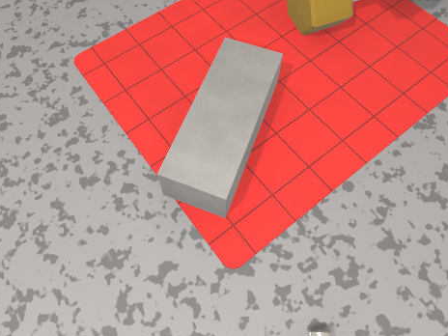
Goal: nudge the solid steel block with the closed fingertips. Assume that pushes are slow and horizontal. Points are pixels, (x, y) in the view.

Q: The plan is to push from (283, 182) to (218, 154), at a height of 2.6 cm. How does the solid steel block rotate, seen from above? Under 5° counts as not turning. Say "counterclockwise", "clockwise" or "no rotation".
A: clockwise
